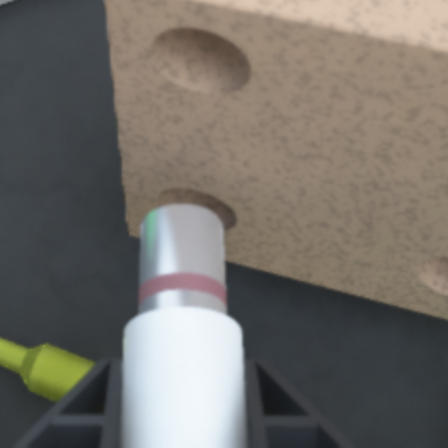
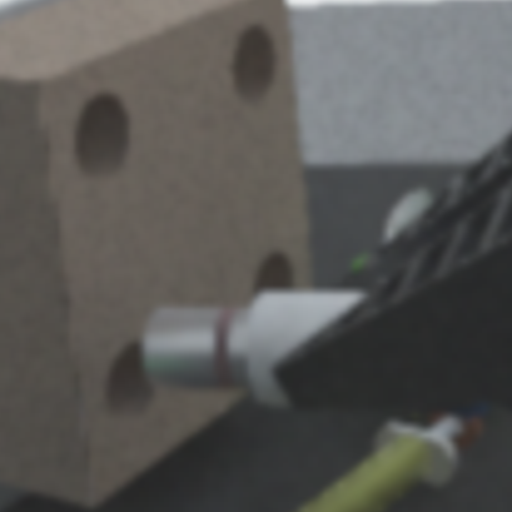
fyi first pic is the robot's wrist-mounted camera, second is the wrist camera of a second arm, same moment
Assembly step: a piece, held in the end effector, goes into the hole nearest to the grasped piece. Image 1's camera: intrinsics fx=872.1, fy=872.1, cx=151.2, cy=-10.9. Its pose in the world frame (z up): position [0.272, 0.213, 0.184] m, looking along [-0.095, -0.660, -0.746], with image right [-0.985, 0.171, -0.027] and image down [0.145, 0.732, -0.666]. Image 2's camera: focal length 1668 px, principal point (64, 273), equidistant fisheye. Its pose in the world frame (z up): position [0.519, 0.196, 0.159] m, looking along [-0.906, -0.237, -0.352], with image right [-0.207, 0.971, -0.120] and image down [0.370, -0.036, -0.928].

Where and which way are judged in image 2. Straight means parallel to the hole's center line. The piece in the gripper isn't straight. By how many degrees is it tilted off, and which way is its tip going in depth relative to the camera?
12°, tip toward the camera

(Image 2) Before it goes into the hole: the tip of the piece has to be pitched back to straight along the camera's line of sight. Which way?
Away from the lens

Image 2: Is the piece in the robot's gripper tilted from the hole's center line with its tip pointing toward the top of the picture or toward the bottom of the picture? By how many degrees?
11° down

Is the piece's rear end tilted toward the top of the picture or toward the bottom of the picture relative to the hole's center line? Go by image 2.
Up

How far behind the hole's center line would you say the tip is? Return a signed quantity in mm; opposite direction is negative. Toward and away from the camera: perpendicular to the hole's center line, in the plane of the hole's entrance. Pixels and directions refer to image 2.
-4.8

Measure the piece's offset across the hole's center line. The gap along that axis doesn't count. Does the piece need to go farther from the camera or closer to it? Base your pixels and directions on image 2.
Farther from the camera, by 4.8 mm.
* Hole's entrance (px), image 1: (196, 210)
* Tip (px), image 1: (181, 224)
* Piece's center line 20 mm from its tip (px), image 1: (182, 337)
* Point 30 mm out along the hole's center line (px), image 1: (151, 370)
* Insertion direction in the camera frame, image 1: [0.28, -0.72, 0.63]
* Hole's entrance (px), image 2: (131, 383)
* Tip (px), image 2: (158, 350)
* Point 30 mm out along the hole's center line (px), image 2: (274, 413)
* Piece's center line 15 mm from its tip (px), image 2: (240, 349)
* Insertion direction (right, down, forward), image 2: [-0.78, -0.13, 0.61]
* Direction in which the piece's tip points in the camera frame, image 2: [-0.91, 0.02, 0.42]
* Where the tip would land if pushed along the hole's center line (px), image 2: (124, 343)
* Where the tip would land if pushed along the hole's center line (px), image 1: (192, 187)

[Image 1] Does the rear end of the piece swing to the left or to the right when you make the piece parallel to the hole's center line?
Left

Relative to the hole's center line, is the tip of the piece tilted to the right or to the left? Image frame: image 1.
Left

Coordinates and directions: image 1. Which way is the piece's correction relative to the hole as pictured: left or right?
Right

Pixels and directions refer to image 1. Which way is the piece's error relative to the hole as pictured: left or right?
Left
